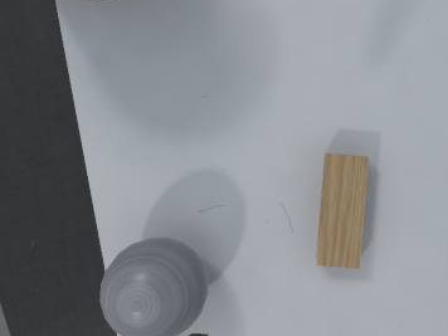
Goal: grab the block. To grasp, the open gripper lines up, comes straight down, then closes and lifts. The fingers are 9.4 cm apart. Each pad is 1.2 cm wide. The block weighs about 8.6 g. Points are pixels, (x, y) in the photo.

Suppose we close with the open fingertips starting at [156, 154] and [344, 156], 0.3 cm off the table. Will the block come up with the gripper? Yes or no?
No
